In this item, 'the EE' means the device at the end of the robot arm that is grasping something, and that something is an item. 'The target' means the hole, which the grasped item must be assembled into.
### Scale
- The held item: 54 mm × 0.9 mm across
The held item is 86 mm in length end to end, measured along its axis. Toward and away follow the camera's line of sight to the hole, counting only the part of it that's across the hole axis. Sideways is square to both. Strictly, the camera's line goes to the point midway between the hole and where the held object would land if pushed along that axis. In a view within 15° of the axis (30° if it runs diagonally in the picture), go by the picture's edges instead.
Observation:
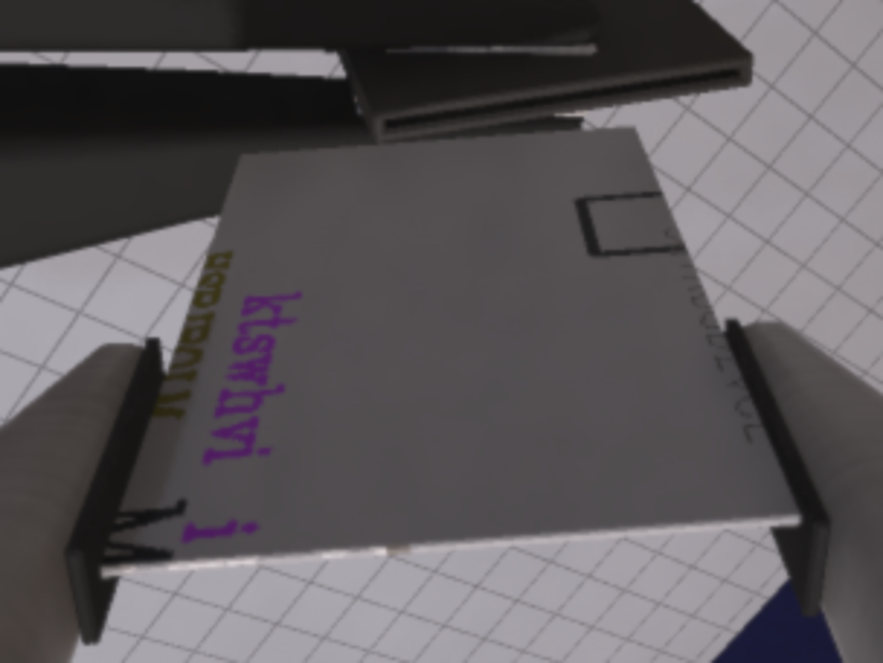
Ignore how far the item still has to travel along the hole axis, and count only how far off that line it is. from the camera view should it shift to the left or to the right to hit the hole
to the right

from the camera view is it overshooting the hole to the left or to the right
to the left

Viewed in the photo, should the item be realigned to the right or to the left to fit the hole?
Right

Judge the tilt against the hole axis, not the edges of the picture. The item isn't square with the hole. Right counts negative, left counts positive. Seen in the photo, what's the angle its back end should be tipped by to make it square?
-7.7°

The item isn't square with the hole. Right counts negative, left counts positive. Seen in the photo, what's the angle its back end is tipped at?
7.7°

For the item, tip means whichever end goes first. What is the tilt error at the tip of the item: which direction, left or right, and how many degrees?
Right, 7.7°

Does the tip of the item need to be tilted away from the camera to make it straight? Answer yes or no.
no

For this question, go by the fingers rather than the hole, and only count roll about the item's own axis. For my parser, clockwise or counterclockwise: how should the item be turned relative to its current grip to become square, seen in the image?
clockwise

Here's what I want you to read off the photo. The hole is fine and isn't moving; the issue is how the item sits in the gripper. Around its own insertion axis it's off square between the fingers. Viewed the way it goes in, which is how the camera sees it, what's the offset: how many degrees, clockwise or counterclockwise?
2.7 degrees counterclockwise
